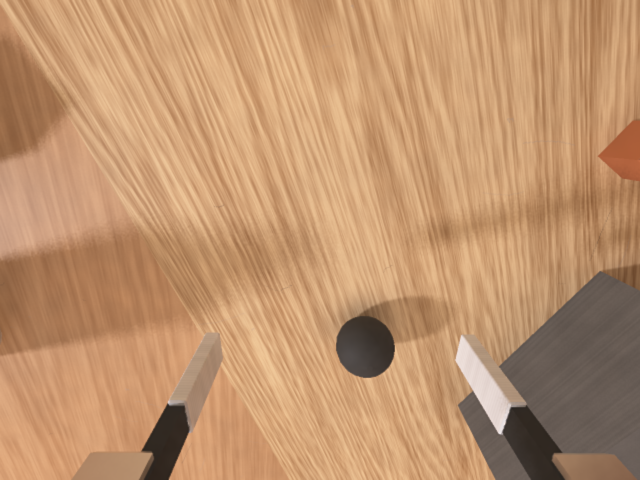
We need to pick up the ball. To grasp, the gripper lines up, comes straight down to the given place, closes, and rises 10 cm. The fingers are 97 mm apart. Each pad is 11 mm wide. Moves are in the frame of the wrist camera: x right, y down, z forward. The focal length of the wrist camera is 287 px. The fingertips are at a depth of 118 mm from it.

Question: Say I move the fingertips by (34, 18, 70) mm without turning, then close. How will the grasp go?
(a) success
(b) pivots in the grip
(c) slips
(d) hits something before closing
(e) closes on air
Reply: a

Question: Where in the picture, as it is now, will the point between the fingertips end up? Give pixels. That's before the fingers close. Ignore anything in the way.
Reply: (384, 334)

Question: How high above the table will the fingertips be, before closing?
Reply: 8 mm
